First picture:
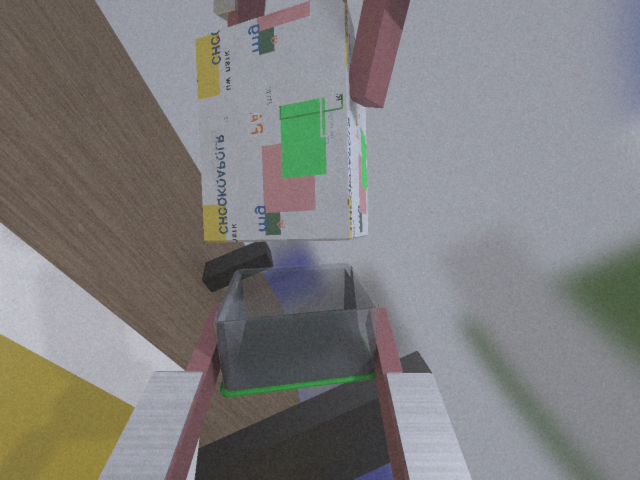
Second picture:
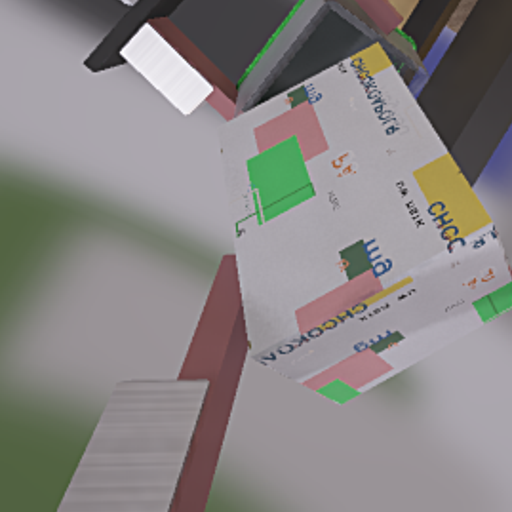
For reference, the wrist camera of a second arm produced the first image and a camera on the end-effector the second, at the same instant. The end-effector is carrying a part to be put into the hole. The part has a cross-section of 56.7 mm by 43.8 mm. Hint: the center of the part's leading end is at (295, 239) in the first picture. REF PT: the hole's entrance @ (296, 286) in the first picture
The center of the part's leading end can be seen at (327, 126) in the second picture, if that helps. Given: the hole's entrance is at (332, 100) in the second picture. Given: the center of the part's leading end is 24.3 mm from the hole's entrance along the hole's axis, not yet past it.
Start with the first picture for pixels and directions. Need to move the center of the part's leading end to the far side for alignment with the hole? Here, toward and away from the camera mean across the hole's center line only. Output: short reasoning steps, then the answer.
The first picture: leading end at (295, 239), hole at (296, 286)
The second picture: leading end at (327, 126), hole at (332, 100)
Let g be the gap along the axis, d the offset away from the first picture's camera, and s the offset to the right in the first picture
s ≈ 0.2 mm
In the first picture it looks 19.9 mm out along the axis: 0.9 g + 0.44 d = 19.9
In the second picture it looks -3.0 mm across the axis (right is positive): 0.68 d - 0.73 s = -3.0
Solving: g = 24.2 mm, d = -4.2 mm
Answer: Yes
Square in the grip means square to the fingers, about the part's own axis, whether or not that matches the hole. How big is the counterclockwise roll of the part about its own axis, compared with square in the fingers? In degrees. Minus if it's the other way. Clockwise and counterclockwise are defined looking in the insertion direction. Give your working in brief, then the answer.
Across its leading end, its midline runs from (240, 240) to (358, 238)
Square in the fingers, that would run from (254, 239) to (350, 239)
So it's rolled about 19° counterclockwise
Answer: 19
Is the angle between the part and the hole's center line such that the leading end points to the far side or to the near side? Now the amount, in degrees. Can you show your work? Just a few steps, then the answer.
If it were straight, the part would be seen about 74° from end-on
It's seen about 88° from end-on
Its back end leans 88 - 74 = 14° to the far side, so its leading end points to the near side
Answer: Near side, 14 deg
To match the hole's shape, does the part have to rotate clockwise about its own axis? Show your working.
Across its leading end, its midline runs from (240, 240) to (358, 238)
Matched to the hole, that would run from (228, 241) to (357, 237)
So it's rolled about 26° clockwise
Answer: No
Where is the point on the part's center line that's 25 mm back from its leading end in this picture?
(293, 180)
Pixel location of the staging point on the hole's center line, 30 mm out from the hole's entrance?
(294, 224)
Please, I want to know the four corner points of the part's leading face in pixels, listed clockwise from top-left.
(207, 242), (264, 238), (366, 236), (347, 240)
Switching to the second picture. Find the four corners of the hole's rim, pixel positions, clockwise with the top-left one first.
(331, 9), (421, 77), (333, 176), (241, 124)
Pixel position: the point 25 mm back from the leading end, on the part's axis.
(347, 176)
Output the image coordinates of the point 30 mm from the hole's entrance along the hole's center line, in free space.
(338, 141)
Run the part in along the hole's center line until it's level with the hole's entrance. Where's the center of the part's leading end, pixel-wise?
(323, 95)
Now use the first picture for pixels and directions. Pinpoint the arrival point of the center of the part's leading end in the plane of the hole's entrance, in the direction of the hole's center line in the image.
(297, 290)
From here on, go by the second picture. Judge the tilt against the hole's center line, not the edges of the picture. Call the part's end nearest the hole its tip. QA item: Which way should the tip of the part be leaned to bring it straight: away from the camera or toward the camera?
The tip should be leaned 11° away from the camera.
